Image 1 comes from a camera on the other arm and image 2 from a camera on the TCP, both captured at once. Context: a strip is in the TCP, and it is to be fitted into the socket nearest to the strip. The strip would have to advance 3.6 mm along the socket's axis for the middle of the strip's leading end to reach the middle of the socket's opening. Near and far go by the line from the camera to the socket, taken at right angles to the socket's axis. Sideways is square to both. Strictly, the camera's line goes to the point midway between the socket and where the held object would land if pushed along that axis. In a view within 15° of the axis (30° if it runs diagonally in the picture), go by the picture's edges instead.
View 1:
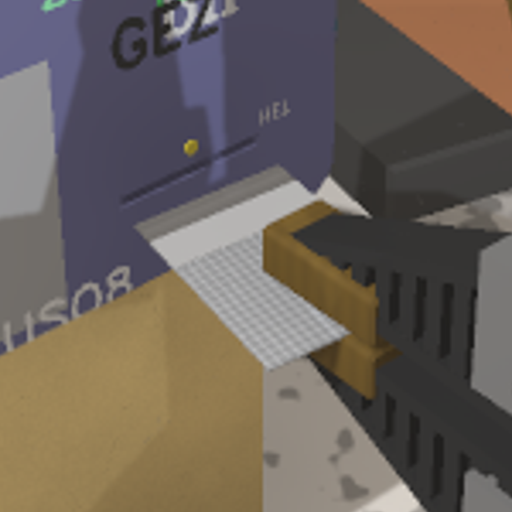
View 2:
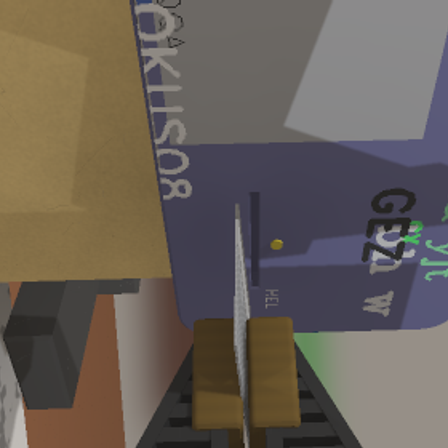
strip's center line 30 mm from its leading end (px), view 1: [346, 330]

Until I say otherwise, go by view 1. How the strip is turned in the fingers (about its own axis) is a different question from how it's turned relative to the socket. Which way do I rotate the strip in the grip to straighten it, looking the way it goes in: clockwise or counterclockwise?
clockwise

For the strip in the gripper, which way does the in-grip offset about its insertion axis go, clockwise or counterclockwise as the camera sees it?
counterclockwise
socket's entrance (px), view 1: [191, 170]

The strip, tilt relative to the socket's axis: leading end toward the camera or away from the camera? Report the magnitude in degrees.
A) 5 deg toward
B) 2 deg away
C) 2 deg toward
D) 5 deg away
D
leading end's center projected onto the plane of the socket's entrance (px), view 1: [190, 183]

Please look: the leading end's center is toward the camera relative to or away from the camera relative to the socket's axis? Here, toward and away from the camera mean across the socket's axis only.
away

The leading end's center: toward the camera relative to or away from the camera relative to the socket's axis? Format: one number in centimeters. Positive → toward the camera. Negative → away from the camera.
-0.1
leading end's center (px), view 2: [243, 259]

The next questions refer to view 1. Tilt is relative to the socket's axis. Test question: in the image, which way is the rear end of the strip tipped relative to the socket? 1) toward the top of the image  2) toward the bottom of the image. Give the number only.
2

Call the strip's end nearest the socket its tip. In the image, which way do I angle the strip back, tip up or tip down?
Tip down
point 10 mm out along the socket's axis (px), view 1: [242, 204]
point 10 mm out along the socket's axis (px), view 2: [256, 289]

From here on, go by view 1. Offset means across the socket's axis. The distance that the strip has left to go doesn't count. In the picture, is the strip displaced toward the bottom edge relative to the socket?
Yes

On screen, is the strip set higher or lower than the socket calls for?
lower
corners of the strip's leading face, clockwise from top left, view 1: [137, 223], [276, 165], [276, 169], [137, 226]

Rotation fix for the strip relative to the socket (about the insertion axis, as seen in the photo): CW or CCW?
CW

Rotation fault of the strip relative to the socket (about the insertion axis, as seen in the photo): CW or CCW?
CCW
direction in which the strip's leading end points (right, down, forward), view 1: [-0.43, -0.41, 0.80]
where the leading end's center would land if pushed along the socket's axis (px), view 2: [242, 243]
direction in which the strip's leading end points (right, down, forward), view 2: [-0.02, -0.74, 0.67]
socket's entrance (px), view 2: [254, 244]
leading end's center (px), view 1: [208, 195]
